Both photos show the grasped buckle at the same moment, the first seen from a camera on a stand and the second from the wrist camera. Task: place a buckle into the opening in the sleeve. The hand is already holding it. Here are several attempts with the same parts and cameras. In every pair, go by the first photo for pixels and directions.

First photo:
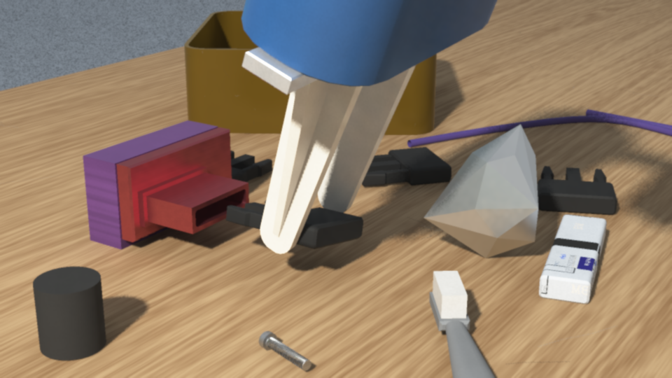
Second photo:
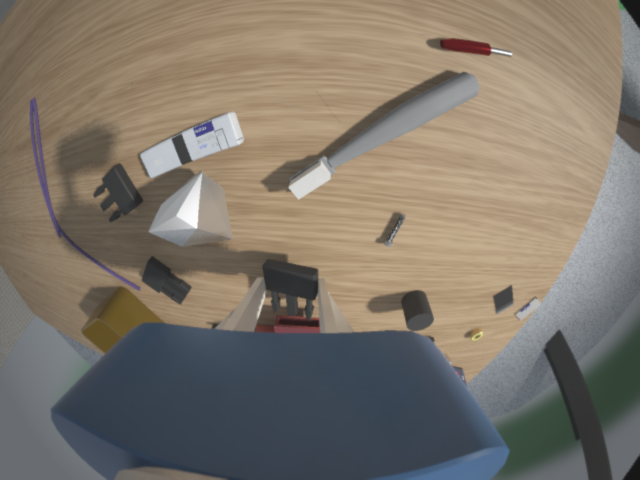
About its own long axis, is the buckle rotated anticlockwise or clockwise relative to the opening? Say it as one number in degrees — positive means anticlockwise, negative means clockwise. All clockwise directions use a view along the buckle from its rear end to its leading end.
-12
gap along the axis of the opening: 11.5 mm

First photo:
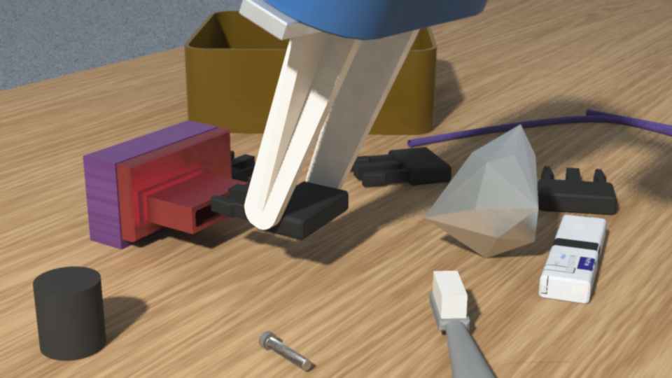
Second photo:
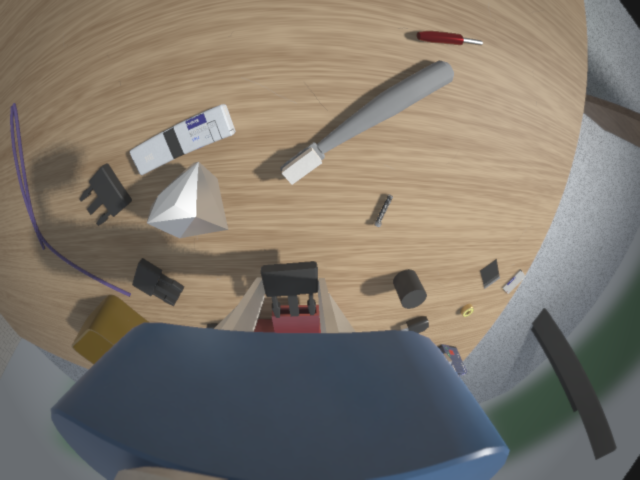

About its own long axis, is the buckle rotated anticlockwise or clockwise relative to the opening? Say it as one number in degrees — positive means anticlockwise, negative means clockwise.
2
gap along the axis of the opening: 6.1 mm

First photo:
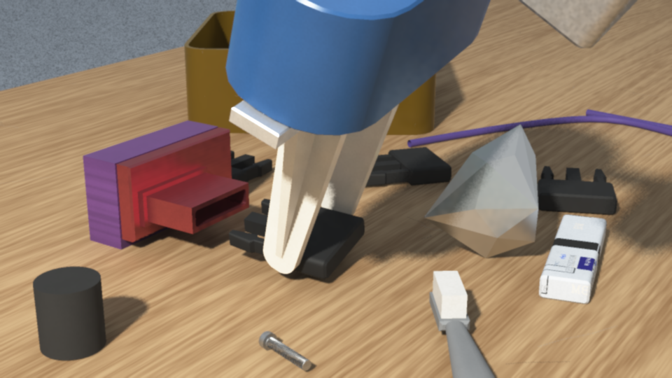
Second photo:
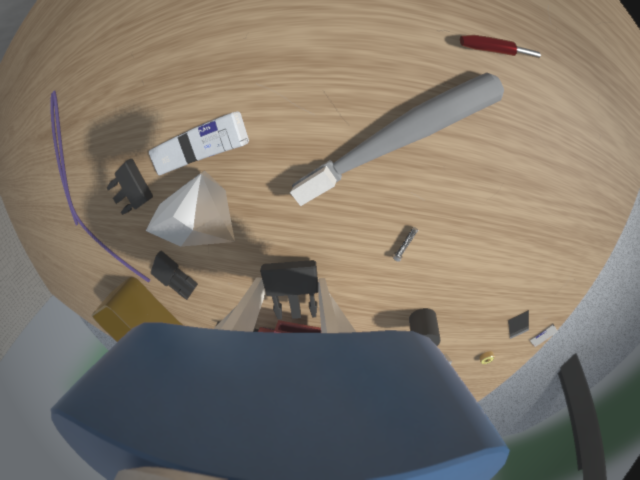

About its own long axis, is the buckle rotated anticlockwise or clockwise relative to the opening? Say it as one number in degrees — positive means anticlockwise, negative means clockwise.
12
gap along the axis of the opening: 11.9 mm
